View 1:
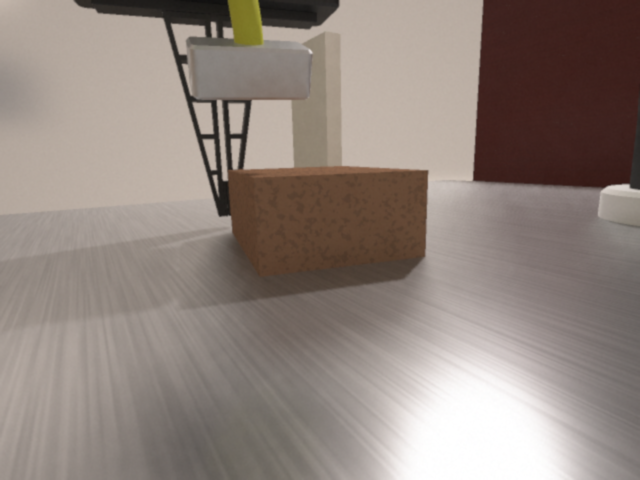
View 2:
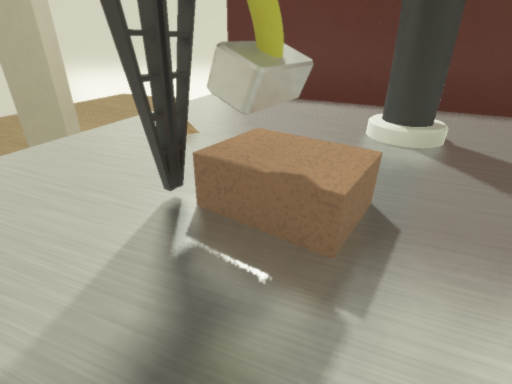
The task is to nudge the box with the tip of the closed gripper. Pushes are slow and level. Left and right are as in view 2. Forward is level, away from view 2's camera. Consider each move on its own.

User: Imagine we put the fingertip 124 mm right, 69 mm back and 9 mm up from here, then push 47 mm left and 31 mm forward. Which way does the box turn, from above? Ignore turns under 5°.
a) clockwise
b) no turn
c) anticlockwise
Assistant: a

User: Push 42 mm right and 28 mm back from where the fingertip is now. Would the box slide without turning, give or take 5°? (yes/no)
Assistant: no

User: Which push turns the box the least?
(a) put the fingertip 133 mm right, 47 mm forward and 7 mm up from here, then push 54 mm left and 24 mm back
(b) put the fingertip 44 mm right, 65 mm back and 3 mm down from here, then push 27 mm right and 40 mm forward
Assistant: (b)
